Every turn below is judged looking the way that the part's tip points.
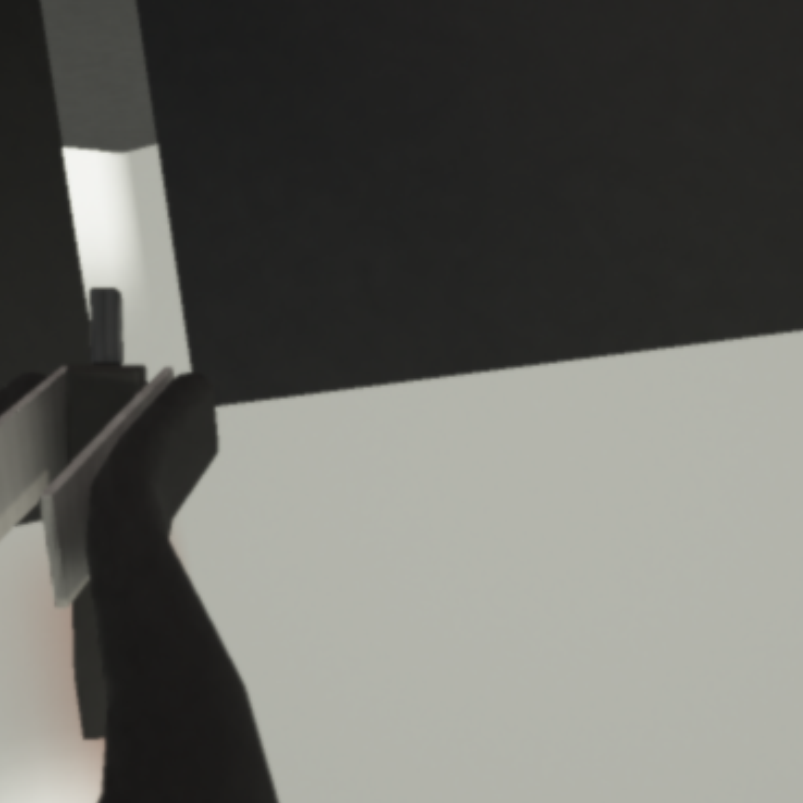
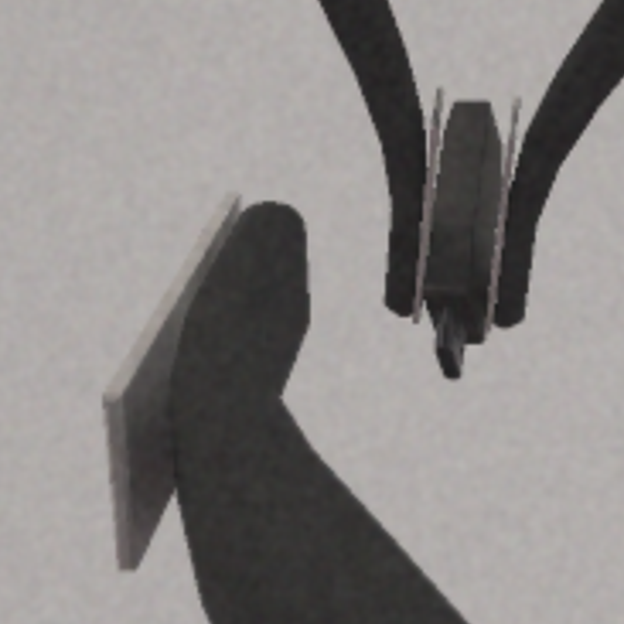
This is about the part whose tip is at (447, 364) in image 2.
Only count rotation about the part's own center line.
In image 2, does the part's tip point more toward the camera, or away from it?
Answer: toward
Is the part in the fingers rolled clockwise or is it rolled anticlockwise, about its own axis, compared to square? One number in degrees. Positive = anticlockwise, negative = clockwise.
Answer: -15
